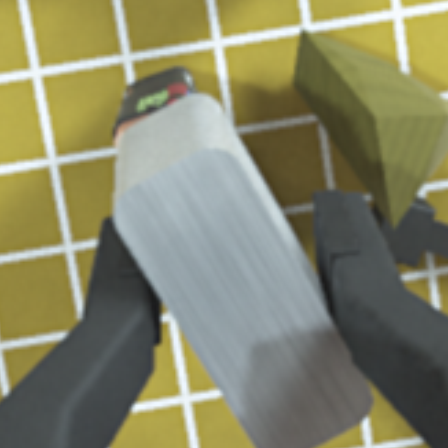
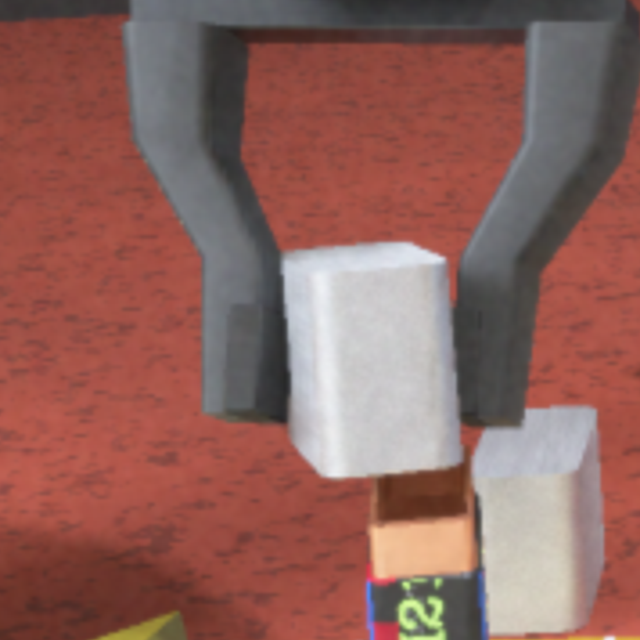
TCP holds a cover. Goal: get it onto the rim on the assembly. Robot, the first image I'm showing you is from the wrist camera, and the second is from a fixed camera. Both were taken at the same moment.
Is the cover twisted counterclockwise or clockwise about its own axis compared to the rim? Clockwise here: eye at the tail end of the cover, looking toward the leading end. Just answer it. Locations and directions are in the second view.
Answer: Counterclockwise
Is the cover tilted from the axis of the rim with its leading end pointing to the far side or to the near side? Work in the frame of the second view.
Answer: Near side
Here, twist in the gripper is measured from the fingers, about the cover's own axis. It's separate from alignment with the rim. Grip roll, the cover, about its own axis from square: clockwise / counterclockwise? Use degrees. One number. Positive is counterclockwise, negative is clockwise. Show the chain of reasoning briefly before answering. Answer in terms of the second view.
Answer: Across its leading end, its midline runs from [305, 459] to [441, 445]
Square in the fingers, that would run from [308, 455] to [439, 448]
So it's rolled about 23° counterclockwise
=> +23
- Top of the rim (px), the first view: [193, 236]
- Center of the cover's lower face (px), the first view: [227, 230]
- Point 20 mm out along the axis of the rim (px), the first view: [195, 271]
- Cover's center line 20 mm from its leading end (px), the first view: [239, 276]
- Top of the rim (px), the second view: [422, 484]
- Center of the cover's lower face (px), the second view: [373, 452]
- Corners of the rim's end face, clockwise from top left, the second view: [374, 450], [471, 443], [473, 520], [368, 528]
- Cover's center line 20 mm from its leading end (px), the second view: [364, 332]
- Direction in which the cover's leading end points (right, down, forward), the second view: [0.07, 1.00, 0.05]
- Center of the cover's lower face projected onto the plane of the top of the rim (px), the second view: [376, 488]
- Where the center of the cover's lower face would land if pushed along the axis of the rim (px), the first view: [225, 221]
